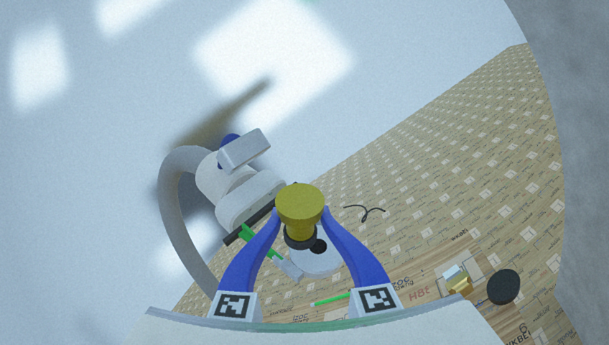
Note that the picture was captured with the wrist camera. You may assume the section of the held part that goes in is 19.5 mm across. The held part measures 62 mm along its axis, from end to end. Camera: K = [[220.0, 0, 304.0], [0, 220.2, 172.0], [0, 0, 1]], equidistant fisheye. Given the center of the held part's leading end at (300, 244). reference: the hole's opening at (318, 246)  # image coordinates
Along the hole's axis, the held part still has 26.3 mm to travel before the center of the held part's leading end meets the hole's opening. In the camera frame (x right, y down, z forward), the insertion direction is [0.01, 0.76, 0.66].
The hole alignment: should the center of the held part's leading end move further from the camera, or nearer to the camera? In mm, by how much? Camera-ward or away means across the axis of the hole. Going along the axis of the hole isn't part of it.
Further, 13.5 mm

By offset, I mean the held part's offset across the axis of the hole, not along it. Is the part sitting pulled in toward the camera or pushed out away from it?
Pulled in toward the camera, 13.5 mm.
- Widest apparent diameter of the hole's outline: 19 px
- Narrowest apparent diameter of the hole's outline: 16 px
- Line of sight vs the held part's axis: 31 deg
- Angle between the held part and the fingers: 64 deg
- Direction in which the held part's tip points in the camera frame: [-0.01, 0.77, 0.64]
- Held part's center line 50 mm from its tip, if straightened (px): (299, 211)
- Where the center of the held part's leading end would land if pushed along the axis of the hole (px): (301, 256)
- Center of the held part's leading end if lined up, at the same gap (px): (319, 232)
